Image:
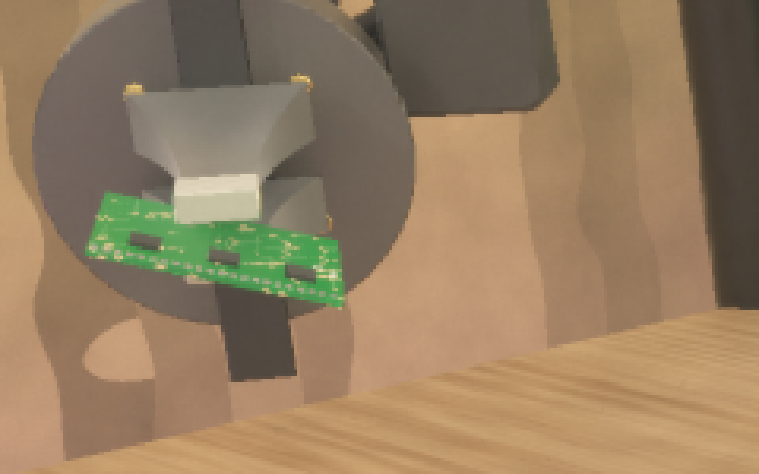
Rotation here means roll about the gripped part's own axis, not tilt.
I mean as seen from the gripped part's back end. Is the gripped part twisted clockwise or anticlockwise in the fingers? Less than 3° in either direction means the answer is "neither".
anticlockwise

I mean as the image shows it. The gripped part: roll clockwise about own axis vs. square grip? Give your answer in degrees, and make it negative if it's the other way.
+19

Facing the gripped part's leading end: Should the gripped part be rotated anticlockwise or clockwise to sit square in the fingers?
anticlockwise

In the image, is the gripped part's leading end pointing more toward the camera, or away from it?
toward
